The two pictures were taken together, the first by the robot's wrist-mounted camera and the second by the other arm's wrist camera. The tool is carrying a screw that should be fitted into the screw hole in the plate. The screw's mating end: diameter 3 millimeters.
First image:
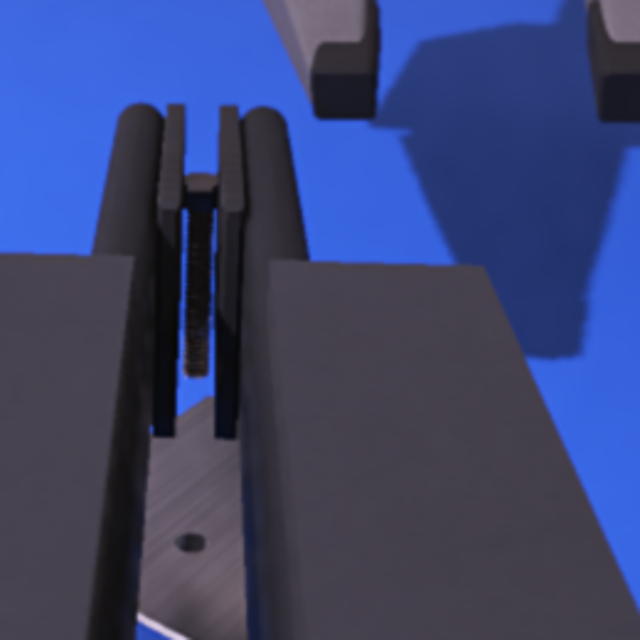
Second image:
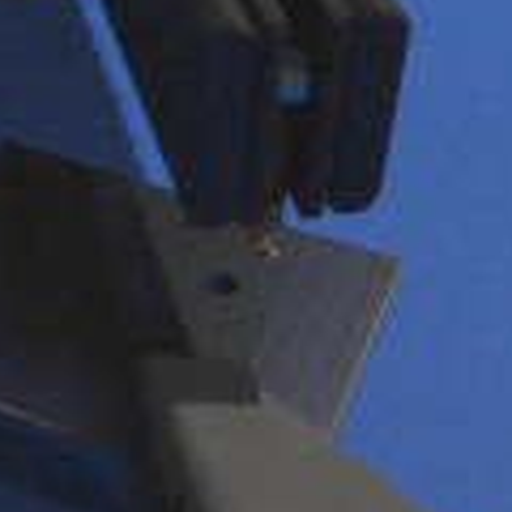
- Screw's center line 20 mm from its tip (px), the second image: (283, 80)
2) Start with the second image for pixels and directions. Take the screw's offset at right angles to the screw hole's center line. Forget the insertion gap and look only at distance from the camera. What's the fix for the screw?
Move it away from the camera.
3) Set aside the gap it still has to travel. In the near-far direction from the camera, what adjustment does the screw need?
Move it farther from the camera.
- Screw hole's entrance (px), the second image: (222, 283)
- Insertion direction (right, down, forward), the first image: [-0.02, 0.97, 0.23]
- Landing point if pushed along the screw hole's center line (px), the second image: (249, 350)
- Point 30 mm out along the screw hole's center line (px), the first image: (198, 272)
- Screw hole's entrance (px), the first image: (191, 542)
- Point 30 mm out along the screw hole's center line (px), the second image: (247, 52)
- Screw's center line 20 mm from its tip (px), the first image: (200, 198)
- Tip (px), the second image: (262, 248)
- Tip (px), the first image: (195, 373)
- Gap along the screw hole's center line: 14 mm
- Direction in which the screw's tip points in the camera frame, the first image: [-0.02, 0.97, 0.23]
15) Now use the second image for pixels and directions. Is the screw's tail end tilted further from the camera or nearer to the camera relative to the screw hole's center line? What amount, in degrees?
0°
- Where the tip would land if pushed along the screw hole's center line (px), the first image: (192, 488)
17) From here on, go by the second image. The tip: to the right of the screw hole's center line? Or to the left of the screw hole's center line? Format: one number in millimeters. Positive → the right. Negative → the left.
3
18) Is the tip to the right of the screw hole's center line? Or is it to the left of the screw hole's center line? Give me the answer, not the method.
Right
